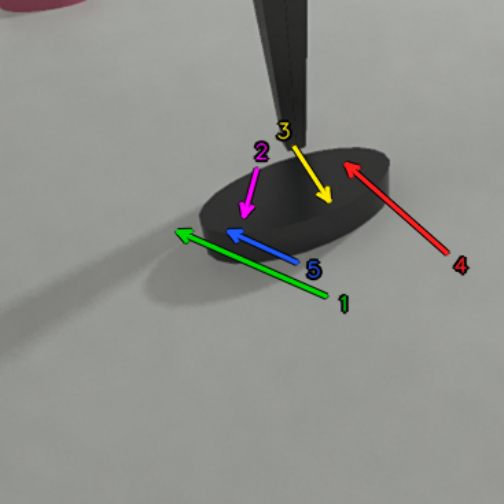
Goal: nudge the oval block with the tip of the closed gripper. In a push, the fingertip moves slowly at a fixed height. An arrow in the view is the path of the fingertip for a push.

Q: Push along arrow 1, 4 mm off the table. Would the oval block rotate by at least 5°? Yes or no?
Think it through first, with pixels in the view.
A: The push goes from [325, 296] to [178, 231].
In the view, it goes mostly left.
The center of mass is at [301, 200]. Projected to the push's height, it's at [302, 206].
The push's line passes below the center of mass.
Pushing left, below the center of mass, turns it clockwise.
Answer: Yes
